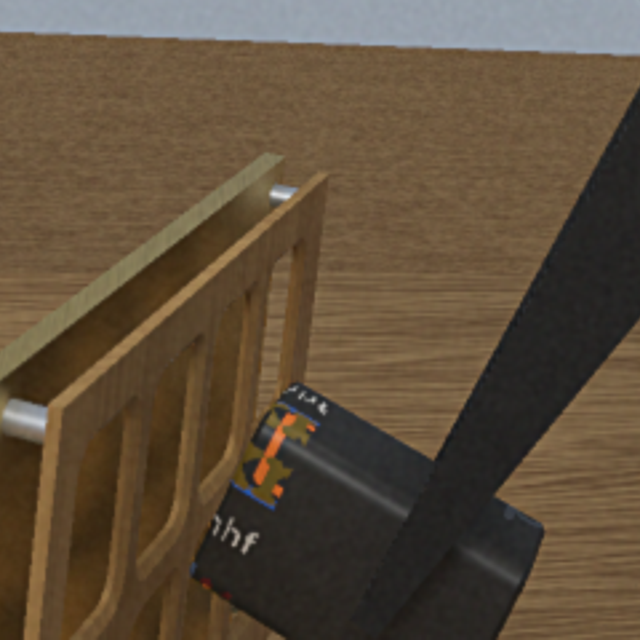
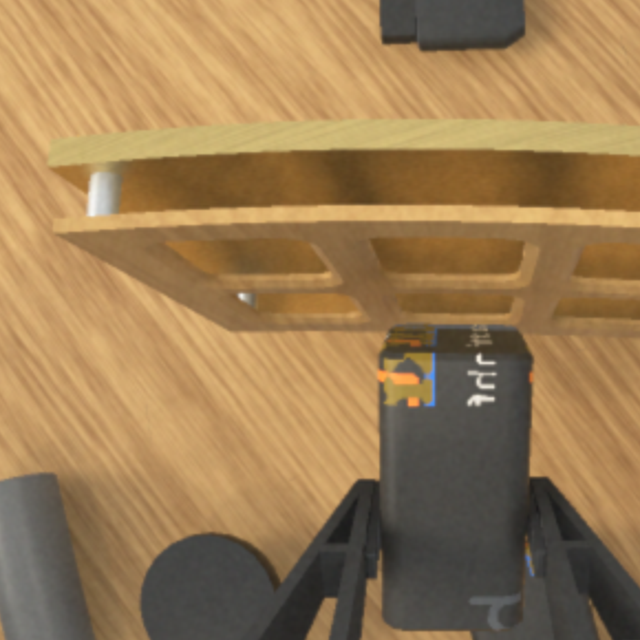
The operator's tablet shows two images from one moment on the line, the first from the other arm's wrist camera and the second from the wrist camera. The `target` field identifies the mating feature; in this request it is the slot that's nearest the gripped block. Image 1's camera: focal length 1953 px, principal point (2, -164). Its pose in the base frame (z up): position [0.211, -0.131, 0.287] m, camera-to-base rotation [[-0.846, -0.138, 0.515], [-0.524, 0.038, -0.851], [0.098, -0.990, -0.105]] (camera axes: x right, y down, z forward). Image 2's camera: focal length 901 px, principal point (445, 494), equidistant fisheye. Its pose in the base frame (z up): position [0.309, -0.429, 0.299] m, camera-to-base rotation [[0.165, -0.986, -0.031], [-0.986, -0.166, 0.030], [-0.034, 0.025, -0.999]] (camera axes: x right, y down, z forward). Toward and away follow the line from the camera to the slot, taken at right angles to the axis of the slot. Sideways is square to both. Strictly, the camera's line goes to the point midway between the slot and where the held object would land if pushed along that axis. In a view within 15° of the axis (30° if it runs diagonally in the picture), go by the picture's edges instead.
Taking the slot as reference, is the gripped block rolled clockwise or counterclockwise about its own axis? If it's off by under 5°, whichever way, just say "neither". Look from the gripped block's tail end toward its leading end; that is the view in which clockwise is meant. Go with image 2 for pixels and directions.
neither

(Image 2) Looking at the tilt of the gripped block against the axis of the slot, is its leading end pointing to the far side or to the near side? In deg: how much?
Near side, 18°

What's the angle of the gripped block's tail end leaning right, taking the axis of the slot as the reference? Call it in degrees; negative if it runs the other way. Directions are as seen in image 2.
1

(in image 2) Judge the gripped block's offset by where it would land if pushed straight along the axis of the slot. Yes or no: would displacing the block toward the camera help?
Yes
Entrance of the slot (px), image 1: (172, 454)
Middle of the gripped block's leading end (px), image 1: (241, 476)
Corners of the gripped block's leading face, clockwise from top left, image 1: (295, 378), (222, 530), (185, 577), (261, 417)
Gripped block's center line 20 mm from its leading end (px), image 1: (350, 542)
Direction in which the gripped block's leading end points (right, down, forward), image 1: [-0.84, -0.42, 0.34]
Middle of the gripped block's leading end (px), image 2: (455, 337)
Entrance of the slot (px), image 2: (448, 266)
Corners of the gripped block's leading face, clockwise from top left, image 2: (394, 323), (514, 324), (530, 354), (382, 353)
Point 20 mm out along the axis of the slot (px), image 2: (445, 386)
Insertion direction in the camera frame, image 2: [0.02, -1.00, -0.03]
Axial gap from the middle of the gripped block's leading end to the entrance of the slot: 1.17 cm
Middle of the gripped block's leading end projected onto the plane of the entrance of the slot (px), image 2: (456, 267)
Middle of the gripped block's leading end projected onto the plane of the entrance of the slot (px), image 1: (174, 457)

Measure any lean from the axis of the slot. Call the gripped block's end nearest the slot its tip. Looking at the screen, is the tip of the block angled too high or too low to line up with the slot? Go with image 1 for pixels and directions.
Too high

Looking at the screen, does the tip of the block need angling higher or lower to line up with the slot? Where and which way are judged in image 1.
Lower

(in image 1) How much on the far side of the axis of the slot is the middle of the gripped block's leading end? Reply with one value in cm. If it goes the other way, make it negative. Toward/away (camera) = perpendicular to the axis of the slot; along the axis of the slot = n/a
0.17
